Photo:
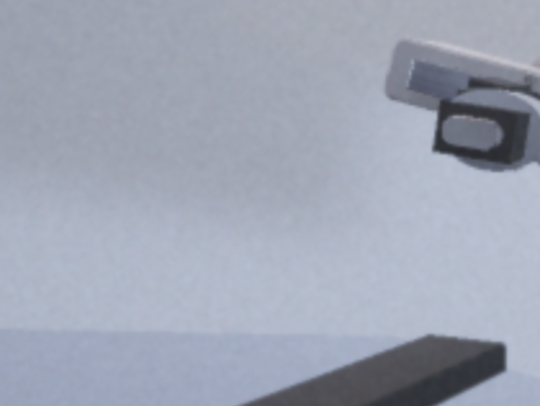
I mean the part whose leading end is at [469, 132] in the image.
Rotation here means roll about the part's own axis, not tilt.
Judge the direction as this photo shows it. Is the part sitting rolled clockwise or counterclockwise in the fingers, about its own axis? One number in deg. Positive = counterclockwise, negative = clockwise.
6
